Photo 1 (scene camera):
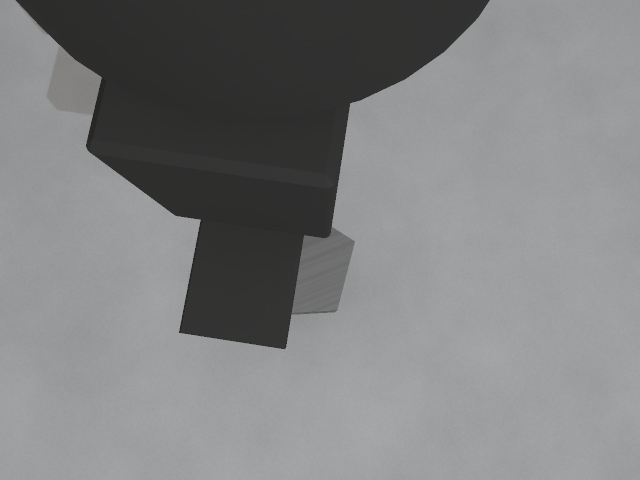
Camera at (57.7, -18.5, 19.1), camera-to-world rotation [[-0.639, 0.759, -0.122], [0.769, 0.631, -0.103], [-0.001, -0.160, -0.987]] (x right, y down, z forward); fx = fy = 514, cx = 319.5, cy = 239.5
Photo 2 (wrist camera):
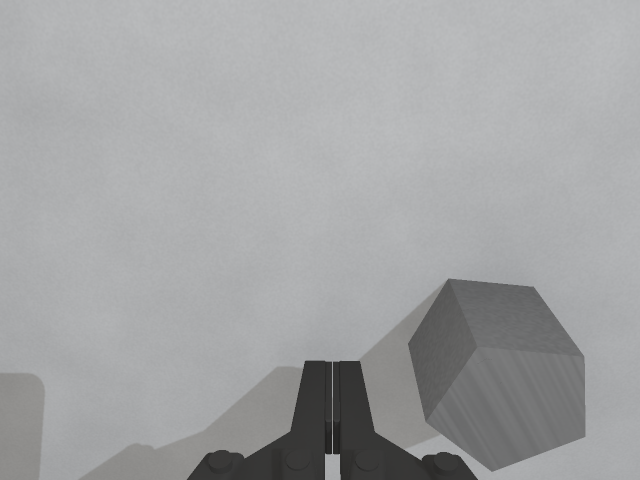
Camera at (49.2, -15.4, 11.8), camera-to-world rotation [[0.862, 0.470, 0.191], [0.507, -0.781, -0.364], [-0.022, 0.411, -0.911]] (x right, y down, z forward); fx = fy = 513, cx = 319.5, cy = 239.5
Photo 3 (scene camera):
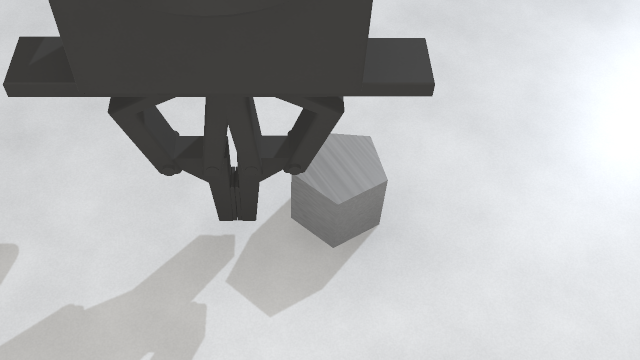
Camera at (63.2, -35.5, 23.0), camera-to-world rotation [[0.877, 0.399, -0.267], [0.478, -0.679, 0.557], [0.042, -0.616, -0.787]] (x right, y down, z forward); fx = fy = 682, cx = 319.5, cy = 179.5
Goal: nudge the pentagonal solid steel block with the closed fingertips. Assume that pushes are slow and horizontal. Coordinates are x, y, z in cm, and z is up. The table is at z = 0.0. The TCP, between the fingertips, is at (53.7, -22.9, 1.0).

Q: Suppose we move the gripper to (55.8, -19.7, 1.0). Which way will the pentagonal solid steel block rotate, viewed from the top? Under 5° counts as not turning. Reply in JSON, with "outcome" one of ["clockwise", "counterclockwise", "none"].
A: {"outcome": "clockwise"}

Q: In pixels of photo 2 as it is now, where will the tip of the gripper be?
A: (471, 324)

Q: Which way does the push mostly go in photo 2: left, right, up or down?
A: right

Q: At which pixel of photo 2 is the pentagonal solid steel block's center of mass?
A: (493, 366)
